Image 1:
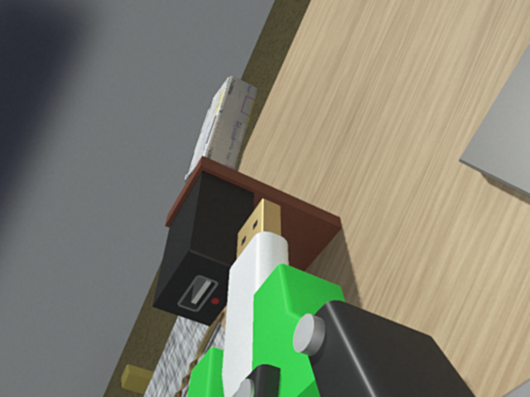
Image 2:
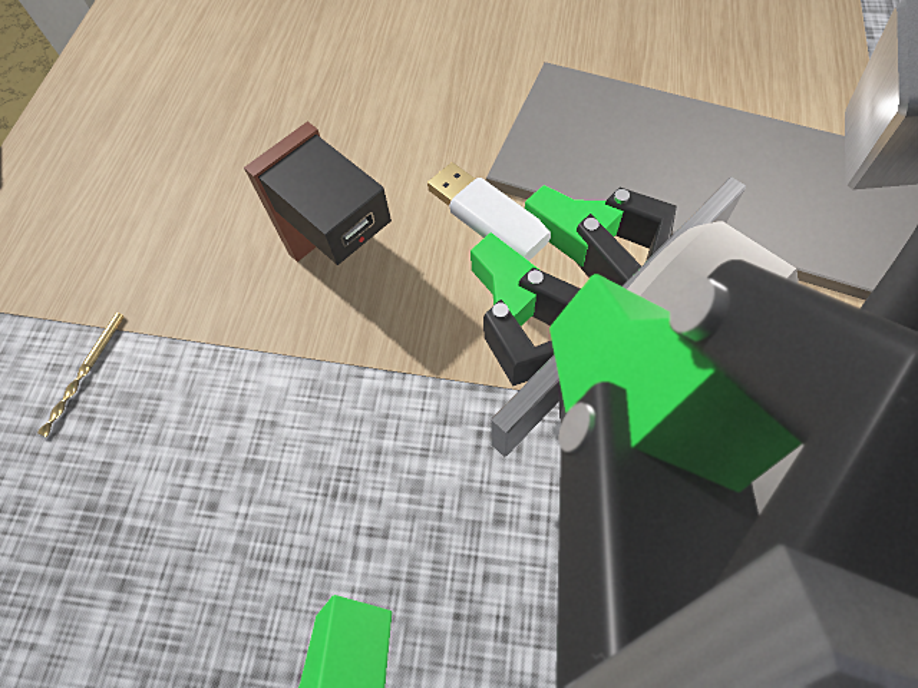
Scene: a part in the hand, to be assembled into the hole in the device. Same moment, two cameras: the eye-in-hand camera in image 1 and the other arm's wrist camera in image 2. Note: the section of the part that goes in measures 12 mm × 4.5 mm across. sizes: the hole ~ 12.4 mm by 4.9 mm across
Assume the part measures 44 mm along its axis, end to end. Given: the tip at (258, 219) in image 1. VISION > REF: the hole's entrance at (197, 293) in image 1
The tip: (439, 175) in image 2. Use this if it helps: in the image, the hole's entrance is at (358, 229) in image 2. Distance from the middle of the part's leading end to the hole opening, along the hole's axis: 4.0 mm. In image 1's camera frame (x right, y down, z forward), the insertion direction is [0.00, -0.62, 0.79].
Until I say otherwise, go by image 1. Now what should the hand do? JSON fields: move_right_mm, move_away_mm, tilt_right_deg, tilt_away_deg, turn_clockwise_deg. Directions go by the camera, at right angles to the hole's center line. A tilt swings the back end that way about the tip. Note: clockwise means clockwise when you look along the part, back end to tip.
{"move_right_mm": -13.4, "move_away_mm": 31.1, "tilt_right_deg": 0, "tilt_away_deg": 0, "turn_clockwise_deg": 0}
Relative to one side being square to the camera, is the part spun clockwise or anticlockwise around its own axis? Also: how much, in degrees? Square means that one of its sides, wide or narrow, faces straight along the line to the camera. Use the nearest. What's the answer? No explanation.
clockwise, 28°
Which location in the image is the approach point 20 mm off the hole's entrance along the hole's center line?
(188, 357)
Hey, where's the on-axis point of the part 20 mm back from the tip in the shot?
(257, 285)
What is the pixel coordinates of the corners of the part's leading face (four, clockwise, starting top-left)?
(262, 197), (280, 205), (254, 240), (237, 233)
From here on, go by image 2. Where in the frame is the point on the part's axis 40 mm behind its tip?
(528, 241)
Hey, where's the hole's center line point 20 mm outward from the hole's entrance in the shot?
(399, 264)
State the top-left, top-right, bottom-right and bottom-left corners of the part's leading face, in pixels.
(426, 181), (451, 161), (452, 170), (427, 190)
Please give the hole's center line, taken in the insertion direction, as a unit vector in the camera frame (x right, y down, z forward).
[-0.71, -0.61, 0.34]
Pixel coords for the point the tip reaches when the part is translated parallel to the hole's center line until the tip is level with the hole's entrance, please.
(431, 169)
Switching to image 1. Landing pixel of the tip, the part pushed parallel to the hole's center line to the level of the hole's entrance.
(259, 208)
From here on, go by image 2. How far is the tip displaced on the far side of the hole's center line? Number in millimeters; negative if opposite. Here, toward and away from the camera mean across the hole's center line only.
+14
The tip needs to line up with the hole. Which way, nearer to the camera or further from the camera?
nearer
